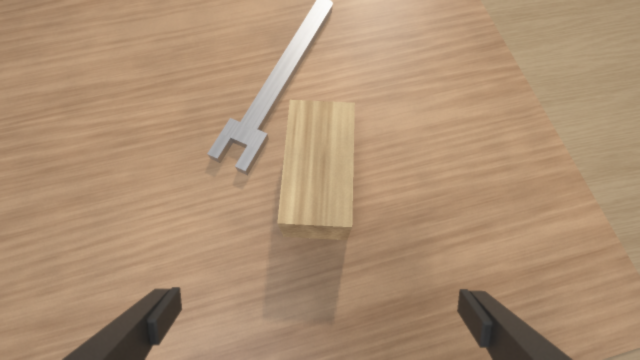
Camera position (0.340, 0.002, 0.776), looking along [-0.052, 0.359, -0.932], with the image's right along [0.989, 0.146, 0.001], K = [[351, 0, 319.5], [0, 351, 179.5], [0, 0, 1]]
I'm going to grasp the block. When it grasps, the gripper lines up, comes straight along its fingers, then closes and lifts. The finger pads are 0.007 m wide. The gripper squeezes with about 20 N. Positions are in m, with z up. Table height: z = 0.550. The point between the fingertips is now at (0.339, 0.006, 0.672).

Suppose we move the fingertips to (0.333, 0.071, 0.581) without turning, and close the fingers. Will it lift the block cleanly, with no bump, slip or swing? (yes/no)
yes

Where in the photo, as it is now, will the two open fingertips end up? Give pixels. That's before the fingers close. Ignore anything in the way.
(259, 190) and (390, 191)

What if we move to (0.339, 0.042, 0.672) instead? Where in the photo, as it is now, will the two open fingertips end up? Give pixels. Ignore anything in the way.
(213, 181) and (458, 182)

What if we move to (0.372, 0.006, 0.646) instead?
(302, 316) and (526, 317)

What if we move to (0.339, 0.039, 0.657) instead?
(224, 203) and (442, 204)

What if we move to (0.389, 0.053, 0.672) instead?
(375, 171) and (617, 172)
